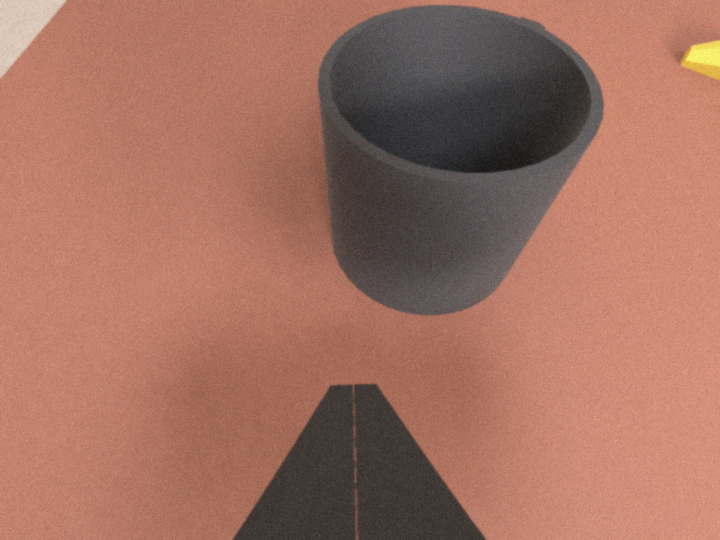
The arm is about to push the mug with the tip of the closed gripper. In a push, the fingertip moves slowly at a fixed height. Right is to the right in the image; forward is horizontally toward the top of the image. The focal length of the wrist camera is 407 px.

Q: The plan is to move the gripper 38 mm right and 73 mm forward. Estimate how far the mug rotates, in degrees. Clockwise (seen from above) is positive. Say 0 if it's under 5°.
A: -13

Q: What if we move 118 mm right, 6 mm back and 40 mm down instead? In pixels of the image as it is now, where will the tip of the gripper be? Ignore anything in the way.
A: (699, 450)

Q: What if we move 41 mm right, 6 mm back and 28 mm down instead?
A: (484, 445)

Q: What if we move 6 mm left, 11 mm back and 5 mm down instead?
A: (331, 455)
